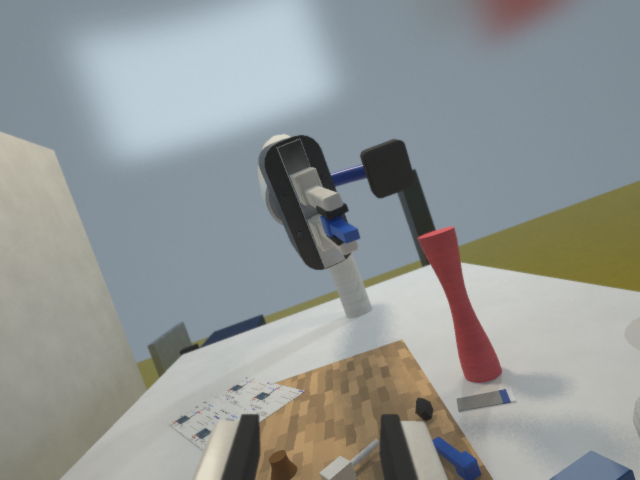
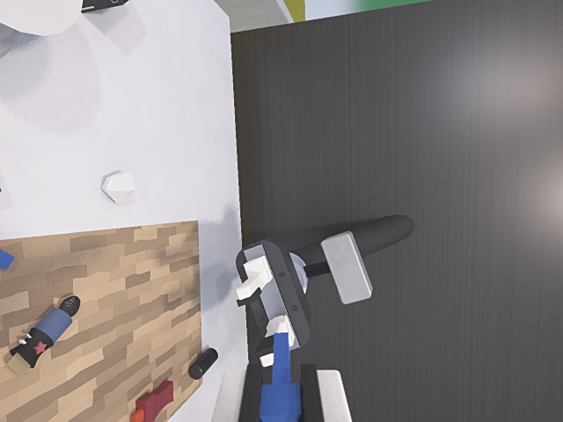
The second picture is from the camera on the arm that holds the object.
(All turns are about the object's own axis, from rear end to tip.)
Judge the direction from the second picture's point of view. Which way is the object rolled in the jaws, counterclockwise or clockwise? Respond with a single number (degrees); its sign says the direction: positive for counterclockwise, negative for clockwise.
4

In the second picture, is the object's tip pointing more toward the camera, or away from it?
away
